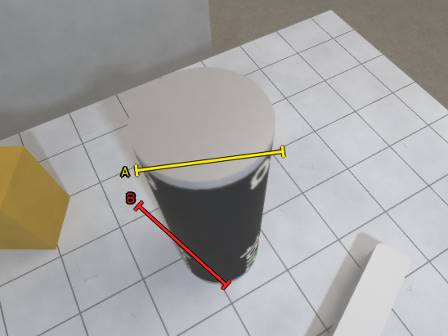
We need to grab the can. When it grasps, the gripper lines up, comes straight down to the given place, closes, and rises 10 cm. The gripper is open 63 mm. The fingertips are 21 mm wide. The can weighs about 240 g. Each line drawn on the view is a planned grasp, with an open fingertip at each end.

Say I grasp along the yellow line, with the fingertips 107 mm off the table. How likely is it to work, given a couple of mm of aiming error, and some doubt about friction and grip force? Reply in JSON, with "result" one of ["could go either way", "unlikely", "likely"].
{"result": "likely"}
